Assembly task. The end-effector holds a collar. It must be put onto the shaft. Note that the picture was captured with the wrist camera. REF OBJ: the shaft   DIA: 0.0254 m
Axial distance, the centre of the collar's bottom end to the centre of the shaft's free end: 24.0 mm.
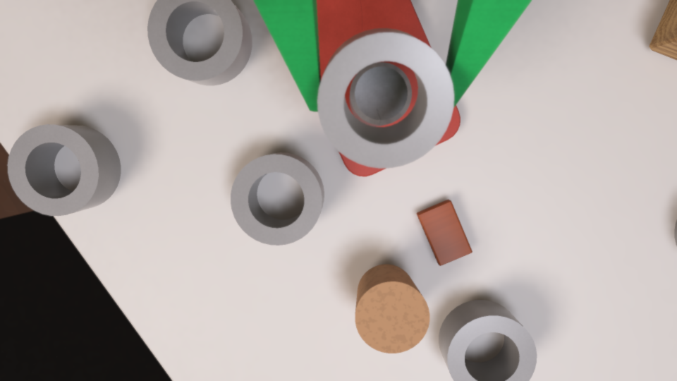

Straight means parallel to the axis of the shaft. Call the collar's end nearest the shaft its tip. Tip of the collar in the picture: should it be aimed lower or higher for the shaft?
lower

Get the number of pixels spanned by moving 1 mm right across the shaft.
2.5

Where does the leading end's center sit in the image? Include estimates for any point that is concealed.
(381, 91)

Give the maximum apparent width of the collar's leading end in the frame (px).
122 px

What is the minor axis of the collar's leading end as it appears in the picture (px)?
118 px

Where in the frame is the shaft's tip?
(381, 93)

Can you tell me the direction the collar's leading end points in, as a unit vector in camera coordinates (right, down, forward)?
[0.02, -0.38, 0.93]

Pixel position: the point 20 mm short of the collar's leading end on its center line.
(385, 102)

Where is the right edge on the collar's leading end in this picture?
(441, 91)

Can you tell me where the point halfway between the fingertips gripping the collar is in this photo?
(380, 108)

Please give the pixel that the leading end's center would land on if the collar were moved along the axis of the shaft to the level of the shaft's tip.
(376, 96)

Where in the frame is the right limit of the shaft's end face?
(407, 93)
